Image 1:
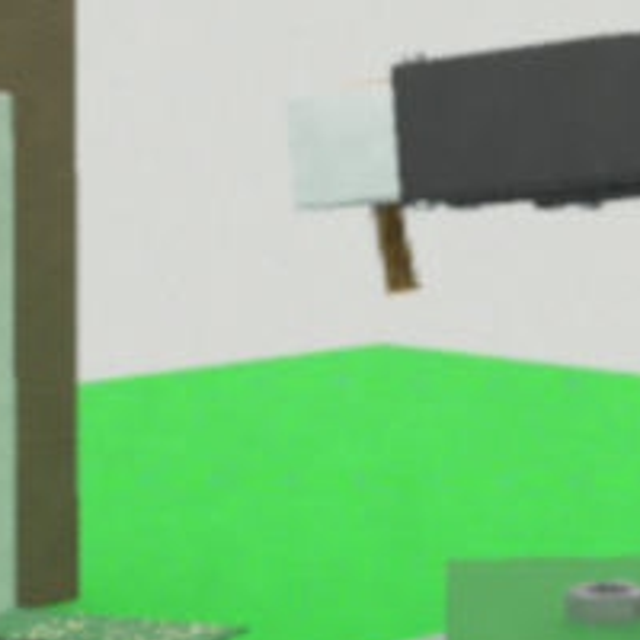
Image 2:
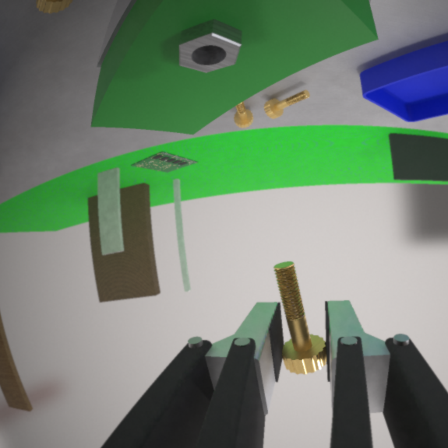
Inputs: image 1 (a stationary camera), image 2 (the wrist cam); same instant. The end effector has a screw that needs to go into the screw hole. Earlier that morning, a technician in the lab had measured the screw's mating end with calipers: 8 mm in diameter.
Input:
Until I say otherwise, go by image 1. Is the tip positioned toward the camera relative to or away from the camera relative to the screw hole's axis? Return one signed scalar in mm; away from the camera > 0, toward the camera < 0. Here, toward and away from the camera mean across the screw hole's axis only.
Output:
17
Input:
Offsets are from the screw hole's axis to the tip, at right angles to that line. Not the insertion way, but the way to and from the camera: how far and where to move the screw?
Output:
17 mm closer to the camera
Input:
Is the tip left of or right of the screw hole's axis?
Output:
left
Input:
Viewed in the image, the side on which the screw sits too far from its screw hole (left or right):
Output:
Left
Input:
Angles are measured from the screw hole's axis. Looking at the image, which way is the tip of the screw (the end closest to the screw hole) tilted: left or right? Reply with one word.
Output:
right
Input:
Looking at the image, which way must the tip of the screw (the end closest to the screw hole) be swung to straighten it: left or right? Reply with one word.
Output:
left
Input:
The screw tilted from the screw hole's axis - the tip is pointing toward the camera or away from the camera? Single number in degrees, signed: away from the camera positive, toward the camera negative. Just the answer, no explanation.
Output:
-2
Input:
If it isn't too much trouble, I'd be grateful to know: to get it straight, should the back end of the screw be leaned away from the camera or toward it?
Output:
Toward
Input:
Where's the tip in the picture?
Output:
[403, 292]
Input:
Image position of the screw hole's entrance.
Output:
[608, 588]
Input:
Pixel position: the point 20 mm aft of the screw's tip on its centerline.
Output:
[384, 195]
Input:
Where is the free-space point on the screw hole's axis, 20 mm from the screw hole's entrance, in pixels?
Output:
[608, 490]
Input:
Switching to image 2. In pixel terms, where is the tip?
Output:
[283, 264]
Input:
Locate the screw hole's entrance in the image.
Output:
[208, 55]
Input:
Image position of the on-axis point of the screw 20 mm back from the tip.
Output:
[294, 312]
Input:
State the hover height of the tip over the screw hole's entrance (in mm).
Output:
58 mm
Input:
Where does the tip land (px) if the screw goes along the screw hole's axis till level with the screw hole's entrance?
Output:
[271, 114]
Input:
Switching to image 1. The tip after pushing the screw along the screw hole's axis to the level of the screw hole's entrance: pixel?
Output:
[402, 573]
